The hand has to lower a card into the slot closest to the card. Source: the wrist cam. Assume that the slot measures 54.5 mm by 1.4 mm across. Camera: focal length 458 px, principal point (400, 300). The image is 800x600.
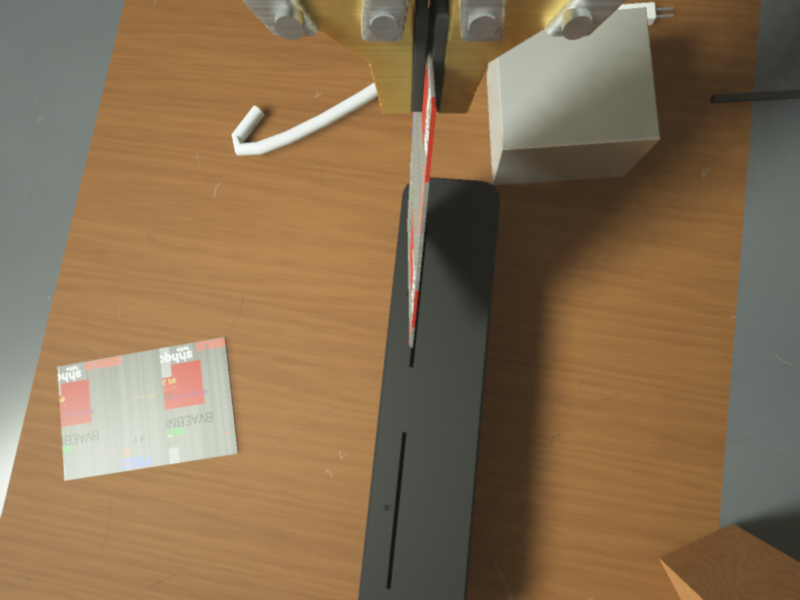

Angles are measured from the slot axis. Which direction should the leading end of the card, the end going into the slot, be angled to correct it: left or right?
right
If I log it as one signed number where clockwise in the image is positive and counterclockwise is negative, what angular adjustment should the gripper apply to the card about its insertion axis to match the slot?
7.3°
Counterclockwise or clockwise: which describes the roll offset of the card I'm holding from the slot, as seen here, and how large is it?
Counterclockwise, 7.3°.
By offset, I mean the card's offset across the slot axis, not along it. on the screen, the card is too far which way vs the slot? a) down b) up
b
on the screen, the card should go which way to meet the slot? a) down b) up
a
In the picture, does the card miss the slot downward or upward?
It misses upward in the picture.
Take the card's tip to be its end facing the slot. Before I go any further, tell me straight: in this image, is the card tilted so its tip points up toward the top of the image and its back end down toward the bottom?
No
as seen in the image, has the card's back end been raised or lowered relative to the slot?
it's been raised.
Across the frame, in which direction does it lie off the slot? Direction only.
left
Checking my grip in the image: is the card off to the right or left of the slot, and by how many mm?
Left, 2.3 mm
